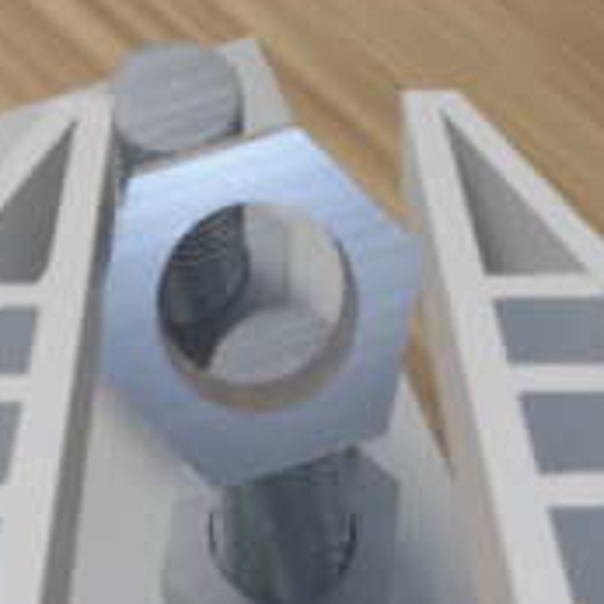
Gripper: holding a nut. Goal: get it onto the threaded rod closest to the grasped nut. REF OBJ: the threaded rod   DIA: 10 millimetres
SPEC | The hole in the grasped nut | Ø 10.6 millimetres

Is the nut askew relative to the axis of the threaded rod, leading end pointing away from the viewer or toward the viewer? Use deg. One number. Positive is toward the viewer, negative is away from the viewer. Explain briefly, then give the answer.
Leading end at [249, 284]
10 mm back along its center line: [259, 310]
If it were straight, that would be at [248, 193]
The difference has a component of 100.2 px toward the viewer
At about 17.82 px/mm, that's 100.2 / 17.82 = 5.6 mm
Its upper end leans asin(5.6 / 10) = 34° that way, so its leading end points away from the viewer
Final answer: -34
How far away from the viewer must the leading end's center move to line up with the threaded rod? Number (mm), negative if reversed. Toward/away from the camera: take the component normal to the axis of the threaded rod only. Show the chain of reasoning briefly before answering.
Leading end at [249, 284], threaded rod at [285, 378]
Gap along the axis ≈ 13.9 mm
Pushed straight on, it lands at [250, 391]
Its miss has a component of 13.4 px toward the viewer
Scale that way ≈ 15.74 px/mm
Offset = 13.4 / 15.74 = 0.9 mm
Final answer: +0.9
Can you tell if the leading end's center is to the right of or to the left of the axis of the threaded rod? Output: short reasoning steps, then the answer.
Leading end at [249, 284], threaded rod at [285, 378]
Gap along the axis ≈ 13.9 mm
Pushed straight on, it lands at [250, 391]
Its miss has a component of 35.3 px to the left
Scale that way ≈ 16.13 px/mm
Offset = 35.3 / 16.13 = 2.2 mm
Final answer: Left
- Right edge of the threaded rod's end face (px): [363, 379]
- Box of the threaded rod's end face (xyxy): [209, 306, 363, 456]
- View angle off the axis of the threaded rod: 24°
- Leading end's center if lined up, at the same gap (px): [288, 270]
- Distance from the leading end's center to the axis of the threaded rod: 2.3 mm
